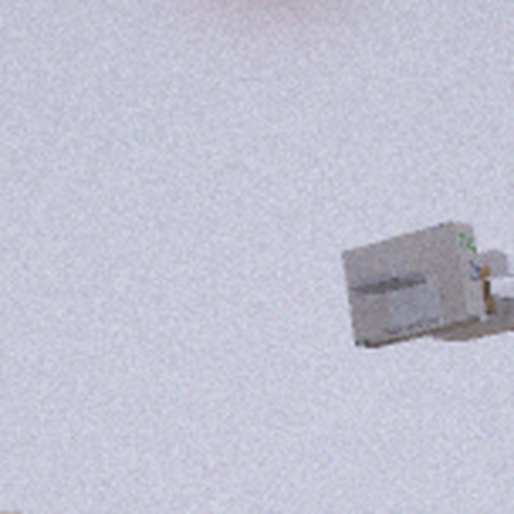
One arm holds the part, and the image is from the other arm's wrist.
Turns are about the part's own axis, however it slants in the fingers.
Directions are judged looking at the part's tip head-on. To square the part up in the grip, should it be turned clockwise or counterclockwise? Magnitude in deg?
13° clockwise
